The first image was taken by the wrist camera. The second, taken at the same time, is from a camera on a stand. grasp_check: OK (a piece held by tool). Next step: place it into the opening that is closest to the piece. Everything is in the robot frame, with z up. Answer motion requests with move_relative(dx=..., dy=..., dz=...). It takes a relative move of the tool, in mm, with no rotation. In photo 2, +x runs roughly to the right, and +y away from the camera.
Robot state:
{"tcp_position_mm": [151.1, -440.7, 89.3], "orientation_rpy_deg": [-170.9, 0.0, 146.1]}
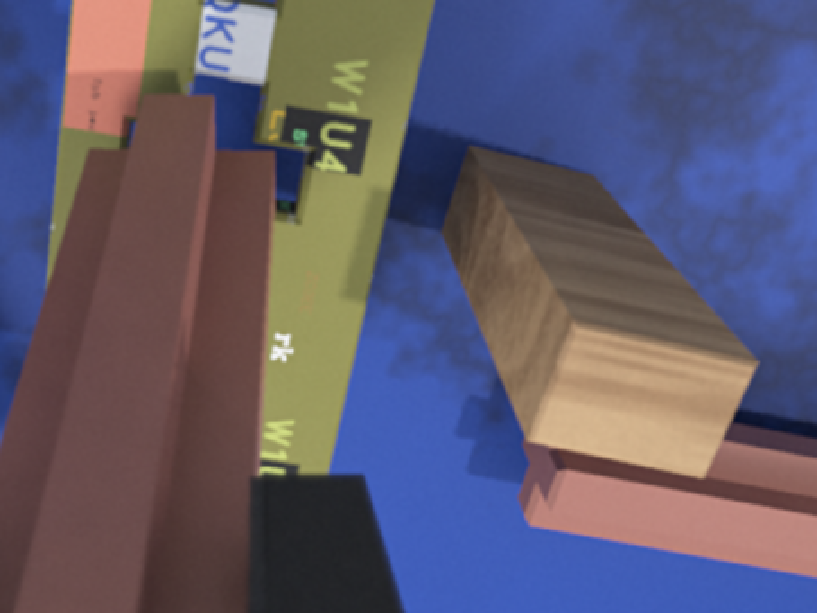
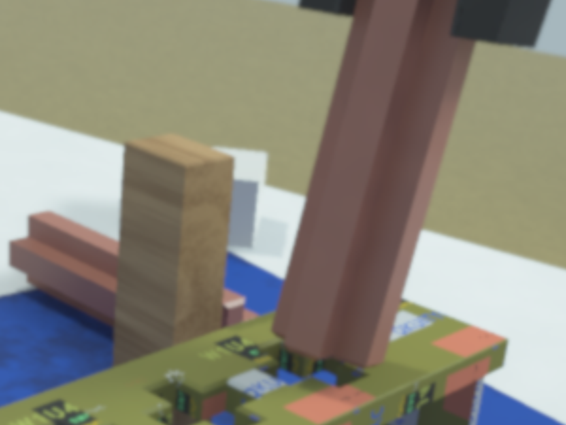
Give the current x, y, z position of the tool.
[151.1, -440.7, 89.3]
